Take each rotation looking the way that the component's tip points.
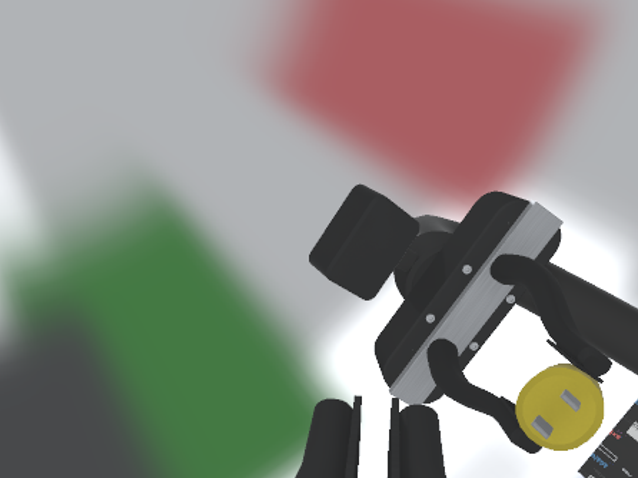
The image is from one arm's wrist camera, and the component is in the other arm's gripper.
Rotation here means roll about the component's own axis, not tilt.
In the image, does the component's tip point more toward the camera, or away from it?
toward
